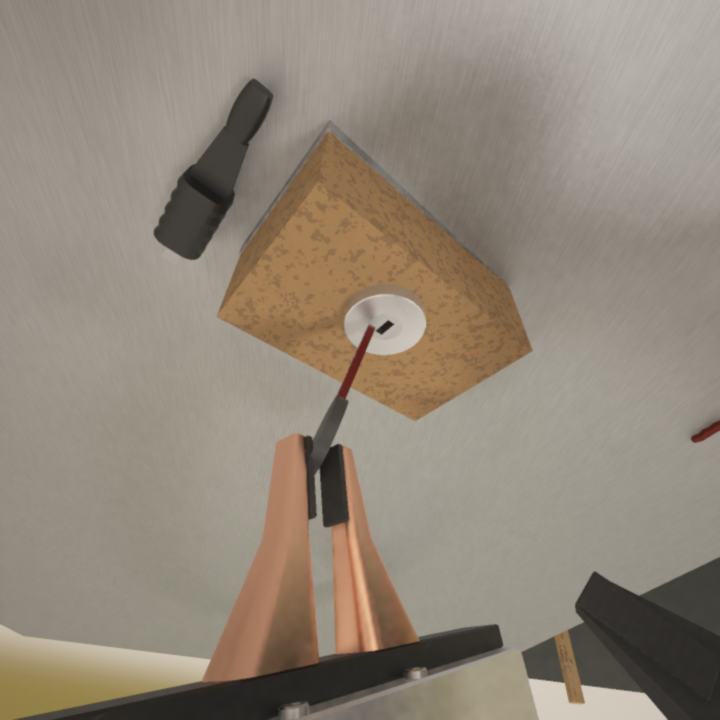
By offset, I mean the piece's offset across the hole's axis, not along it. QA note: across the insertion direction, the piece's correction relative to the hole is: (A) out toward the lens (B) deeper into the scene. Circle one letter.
B
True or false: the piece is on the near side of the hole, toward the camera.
True
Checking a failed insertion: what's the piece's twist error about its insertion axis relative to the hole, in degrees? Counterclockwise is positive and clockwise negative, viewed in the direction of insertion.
20°
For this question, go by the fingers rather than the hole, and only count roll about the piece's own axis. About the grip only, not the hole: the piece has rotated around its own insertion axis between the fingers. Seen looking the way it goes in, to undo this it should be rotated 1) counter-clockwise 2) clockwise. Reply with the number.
2
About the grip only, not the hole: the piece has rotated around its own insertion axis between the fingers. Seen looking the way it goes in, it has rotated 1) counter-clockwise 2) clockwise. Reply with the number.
1
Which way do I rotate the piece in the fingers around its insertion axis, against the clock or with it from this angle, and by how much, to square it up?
With the clock, 31°
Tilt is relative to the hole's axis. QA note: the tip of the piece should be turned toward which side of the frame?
Left
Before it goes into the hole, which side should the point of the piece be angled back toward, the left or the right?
It should be angled back toward the left.
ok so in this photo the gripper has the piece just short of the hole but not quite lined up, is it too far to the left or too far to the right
too far to the left
